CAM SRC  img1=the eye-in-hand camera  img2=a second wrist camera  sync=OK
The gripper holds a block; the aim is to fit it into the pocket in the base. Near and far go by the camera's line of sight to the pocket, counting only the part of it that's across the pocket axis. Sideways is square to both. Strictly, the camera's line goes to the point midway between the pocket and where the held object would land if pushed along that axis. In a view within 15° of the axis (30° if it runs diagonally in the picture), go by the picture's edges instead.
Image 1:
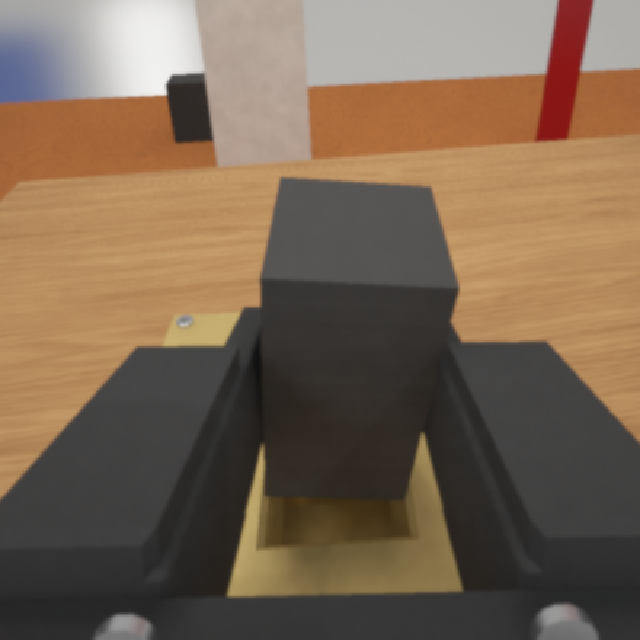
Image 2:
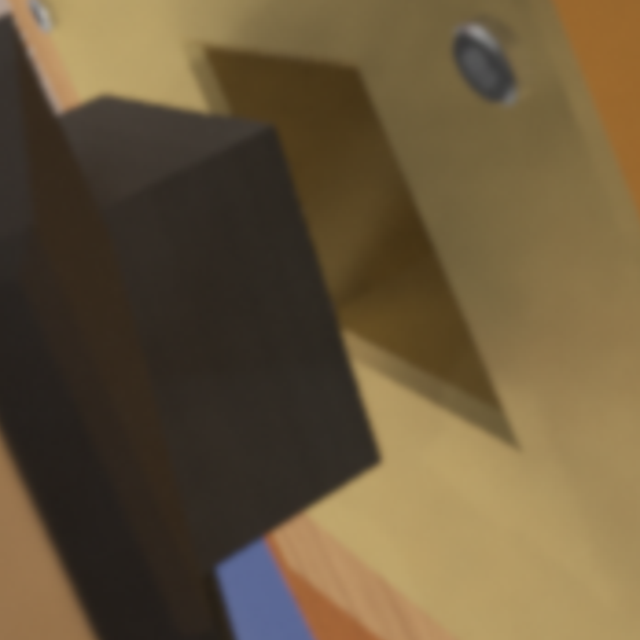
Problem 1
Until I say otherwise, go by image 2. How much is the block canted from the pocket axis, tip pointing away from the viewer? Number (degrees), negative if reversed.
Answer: 8
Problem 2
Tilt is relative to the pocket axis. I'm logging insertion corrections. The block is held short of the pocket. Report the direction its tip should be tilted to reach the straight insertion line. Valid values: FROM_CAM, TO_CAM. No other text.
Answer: TO_CAM
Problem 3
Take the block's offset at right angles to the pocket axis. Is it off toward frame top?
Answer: Yes
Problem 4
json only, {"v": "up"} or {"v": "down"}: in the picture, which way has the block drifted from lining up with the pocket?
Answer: {"v": "up"}
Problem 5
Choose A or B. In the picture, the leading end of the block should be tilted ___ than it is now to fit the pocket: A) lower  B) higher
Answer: B
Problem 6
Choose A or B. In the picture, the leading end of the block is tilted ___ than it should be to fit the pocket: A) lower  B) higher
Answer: A
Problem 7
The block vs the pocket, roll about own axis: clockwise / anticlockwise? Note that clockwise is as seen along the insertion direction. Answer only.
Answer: Clockwise
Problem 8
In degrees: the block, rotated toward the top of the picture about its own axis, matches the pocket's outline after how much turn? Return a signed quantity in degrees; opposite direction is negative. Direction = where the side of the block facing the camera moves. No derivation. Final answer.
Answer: 2
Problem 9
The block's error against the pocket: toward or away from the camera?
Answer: Away
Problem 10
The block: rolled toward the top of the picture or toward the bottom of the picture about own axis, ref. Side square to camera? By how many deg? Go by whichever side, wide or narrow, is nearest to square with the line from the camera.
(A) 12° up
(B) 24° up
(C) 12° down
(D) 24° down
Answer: D
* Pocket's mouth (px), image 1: (335, 470)
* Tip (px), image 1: (335, 435)
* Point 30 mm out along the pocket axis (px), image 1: (331, 375)
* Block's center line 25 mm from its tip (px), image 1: (343, 363)
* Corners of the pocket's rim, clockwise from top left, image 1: (274, 421), (392, 414), (411, 532), (263, 542)
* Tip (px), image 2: (232, 257)
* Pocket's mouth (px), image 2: (328, 220)
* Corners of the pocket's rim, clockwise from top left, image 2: (188, 52), (353, 78), (503, 430), (310, 326)
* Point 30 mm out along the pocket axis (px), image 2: (32, 395)
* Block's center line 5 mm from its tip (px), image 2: (186, 282)
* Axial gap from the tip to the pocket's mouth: 8.5 mm
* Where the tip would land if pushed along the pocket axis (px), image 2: (312, 211)
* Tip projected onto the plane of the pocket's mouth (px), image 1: (336, 460)
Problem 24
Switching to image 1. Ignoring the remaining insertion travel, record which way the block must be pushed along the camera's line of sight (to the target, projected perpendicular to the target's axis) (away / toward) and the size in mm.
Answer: Toward, 2.7 mm
